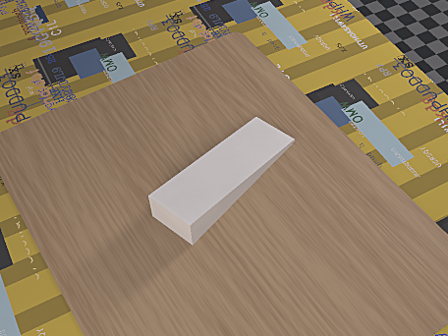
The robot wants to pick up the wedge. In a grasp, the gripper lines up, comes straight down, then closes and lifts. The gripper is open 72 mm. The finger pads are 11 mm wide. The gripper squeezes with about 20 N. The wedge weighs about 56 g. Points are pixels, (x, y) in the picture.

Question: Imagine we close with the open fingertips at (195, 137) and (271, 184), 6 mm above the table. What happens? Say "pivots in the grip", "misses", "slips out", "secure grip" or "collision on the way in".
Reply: secure grip
